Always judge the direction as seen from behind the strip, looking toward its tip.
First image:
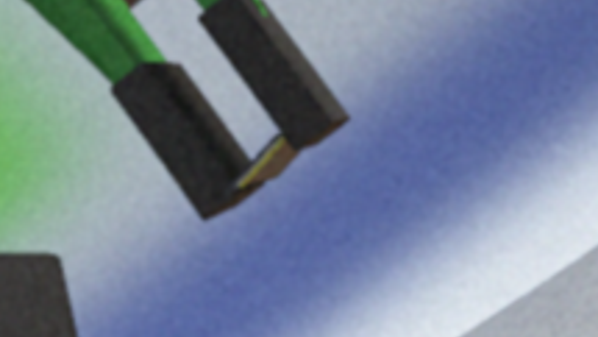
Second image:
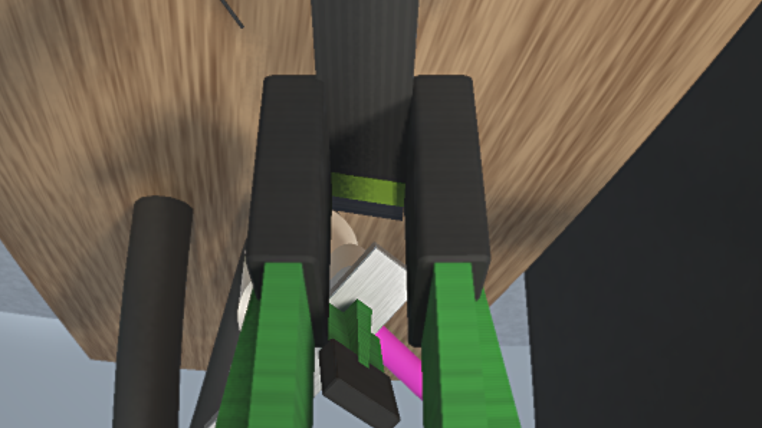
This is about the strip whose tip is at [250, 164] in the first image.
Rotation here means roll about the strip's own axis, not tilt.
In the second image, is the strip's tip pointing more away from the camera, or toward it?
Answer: away

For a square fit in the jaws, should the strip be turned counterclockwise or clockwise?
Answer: counterclockwise
